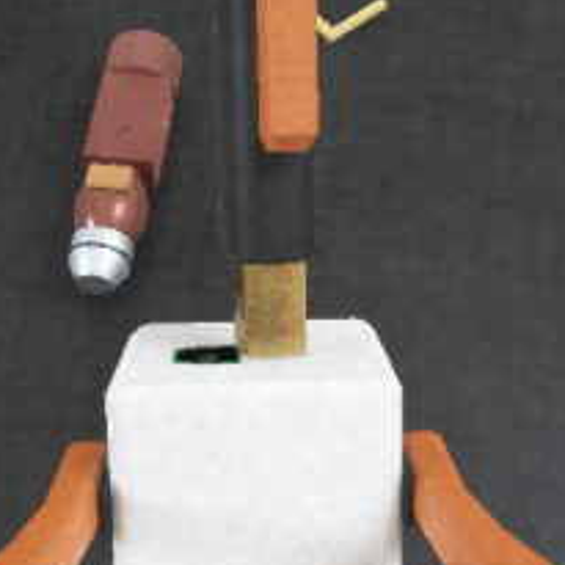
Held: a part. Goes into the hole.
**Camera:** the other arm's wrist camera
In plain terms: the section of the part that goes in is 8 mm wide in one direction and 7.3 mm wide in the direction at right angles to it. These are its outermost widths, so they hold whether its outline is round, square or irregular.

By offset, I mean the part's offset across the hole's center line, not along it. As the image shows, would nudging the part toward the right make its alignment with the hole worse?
Yes
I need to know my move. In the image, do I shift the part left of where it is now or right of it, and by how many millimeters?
Left of it, 7.8 mm
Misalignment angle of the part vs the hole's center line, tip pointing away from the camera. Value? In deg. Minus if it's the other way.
0.1
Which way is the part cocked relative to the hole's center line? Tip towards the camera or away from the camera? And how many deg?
0.1° away
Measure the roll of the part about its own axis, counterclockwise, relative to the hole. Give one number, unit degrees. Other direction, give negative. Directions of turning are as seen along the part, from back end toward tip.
14.5
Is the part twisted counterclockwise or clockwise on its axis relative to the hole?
counterclockwise
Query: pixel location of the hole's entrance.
(206, 355)
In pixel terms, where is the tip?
(269, 351)
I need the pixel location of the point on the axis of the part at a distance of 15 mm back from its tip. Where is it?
(266, 231)
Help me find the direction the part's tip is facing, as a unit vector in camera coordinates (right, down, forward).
[0.02, 0.98, 0.19]
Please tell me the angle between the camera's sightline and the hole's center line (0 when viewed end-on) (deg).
75.2
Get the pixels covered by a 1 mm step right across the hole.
8.0
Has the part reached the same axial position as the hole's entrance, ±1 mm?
yes
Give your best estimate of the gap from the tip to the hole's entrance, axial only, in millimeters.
0.6
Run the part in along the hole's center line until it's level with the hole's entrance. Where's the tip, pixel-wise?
(269, 356)
